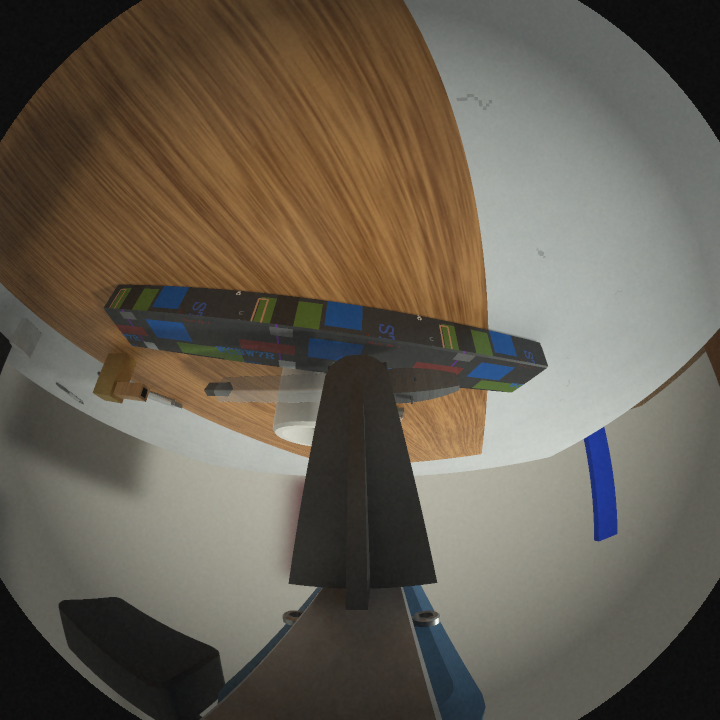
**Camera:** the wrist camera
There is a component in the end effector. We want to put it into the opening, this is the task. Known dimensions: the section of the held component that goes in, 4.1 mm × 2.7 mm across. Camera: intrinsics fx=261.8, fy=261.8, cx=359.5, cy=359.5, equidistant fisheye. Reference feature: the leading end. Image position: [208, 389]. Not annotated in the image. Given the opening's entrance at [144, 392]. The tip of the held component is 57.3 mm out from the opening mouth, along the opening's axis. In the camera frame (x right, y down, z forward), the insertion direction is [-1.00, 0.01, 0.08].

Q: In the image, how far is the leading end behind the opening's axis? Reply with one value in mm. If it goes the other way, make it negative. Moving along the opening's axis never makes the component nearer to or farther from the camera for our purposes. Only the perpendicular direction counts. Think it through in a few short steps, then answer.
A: Leading end at [208, 389], opening at [144, 392]
Gap along the axis ≈ 57.3 mm
Pushed straight in, it lands at [120, 383]
Its miss has a component of 23.9 px toward the viewer
Scale that way ≈ 1.48 px/mm
Offset = 23.9 / 1.48 = 16.1 mm
Final answer: -16.1

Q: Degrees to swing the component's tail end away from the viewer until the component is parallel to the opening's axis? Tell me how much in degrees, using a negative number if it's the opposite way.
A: +4

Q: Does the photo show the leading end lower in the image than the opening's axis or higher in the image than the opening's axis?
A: higher

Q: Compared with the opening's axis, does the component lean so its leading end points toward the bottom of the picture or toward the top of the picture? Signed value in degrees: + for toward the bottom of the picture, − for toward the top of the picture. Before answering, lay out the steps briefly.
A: Leading end at [208, 389]
50 mm back along its center line: [348, 387]
If it were straight, that would be at [350, 392]
The difference has a component of 5.2 px toward the top of the picture
At about 3.48 px/mm, that's 5.2 / 3.48 = 1.5 mm
Its tail end leans asin(1.5 / 50) = 2° that way, so its leading end points toward the bottom of the picture
Final answer: +2
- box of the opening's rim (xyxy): [140, 387, 147, 398]
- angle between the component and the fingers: 87°
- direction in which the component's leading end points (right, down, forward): [-0.99, 0.05, 0.14]
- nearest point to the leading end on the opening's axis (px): [231, 399]
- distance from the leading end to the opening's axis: 16.5 mm
